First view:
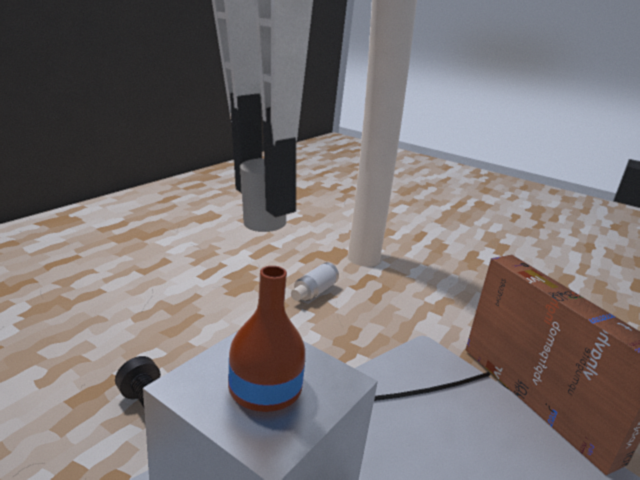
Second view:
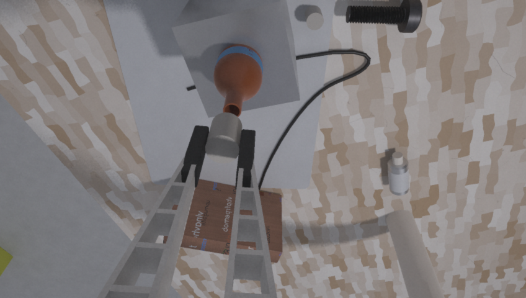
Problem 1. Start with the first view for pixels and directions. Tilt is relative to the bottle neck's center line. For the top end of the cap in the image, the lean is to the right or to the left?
left

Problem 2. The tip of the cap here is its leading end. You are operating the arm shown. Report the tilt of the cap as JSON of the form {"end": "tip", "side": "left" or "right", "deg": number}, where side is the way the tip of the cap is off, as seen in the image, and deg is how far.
{"end": "tip", "side": "right", "deg": 5}

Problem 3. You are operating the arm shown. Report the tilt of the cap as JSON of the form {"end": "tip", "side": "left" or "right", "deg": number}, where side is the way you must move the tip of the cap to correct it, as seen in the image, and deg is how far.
{"end": "tip", "side": "left", "deg": 5}

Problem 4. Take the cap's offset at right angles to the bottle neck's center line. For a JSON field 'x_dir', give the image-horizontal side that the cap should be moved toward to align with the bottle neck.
right

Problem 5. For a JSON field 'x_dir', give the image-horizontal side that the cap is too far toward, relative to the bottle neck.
left

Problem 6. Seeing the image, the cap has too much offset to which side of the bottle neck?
The left

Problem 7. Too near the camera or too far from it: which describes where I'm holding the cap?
Too near the camera.

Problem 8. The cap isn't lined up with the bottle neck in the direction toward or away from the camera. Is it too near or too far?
Too near

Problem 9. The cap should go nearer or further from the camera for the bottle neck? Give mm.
Further, 4 mm.
